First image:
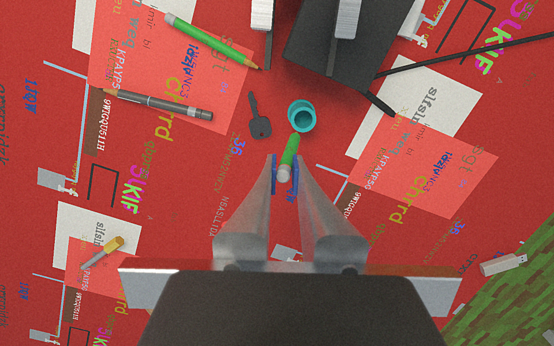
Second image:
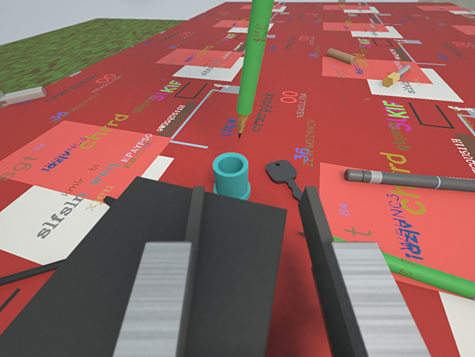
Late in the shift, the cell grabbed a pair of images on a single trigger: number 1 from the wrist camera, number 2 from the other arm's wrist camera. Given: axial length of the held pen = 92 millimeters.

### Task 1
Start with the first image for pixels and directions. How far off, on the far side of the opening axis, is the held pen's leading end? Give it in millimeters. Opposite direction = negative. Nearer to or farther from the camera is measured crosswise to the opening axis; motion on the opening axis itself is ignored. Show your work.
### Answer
The first image: leading end at [297, 131], opening at [303, 119]
The second image: leading end at [239, 138], opening at [230, 163]
Let g be the gap along the axis, d the offset away from the first image's camera, and s the offset to the right in the first image
s ≈ -8.3 mm
In the first image it looks 7.4 mm out along the axis: 0.26 g + 0.96 d + 0.06 s = 7.4
In the second image it looks 15.6 mm out along the axis: 0.74 g + 0.63 d - 0.24 s = 15.6
Solving: g = 14.8 mm, d = 4.2 mm
Answer: 4.2

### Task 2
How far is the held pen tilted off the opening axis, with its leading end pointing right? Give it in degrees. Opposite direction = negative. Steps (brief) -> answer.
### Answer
Leading end at [297, 131]
50 mm back along its center line: [290, 151]
If it were straight, that would be at [301, 151]
The difference has a component of 10.8 px left
At about 1.43 px/mm, that's 10.8 / 1.43 = 7.6 mm
Its tail end leans asin(7.6 / 50) = 9° that way, so its leading end points right
Answer: 9
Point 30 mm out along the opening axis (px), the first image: [306, 128]
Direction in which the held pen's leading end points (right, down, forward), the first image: [0.16, -0.41, 0.90]
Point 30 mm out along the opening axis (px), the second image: [228, 123]
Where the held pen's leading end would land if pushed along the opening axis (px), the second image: [239, 156]
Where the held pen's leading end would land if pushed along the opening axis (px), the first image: [296, 127]
